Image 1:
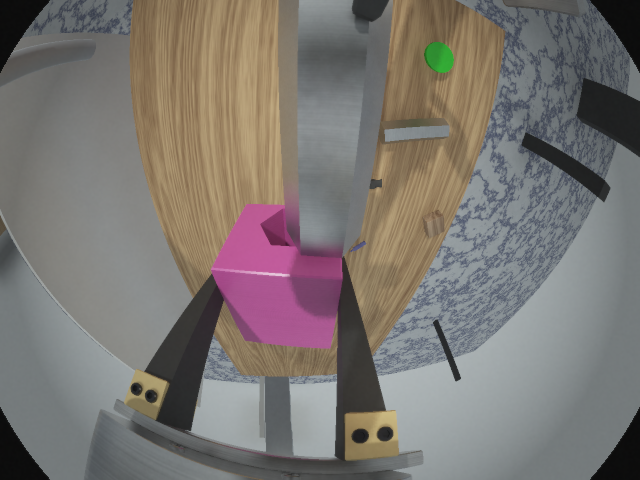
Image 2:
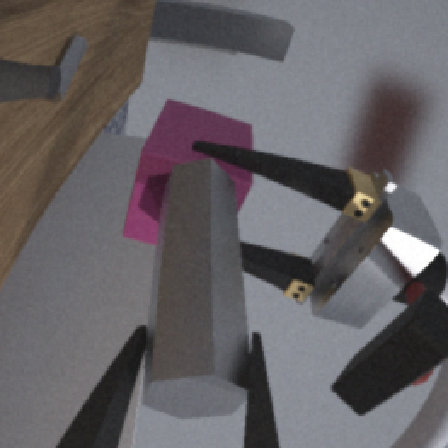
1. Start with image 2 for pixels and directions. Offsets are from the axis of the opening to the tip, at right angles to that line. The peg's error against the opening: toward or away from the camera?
Toward
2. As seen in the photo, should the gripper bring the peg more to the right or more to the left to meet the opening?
It should bring it more to the left.
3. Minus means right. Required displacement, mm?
13 mm
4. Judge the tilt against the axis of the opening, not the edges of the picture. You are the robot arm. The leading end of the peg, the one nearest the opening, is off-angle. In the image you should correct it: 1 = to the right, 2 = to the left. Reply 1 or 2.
1
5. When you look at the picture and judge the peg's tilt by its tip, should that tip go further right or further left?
The tip should go further right.
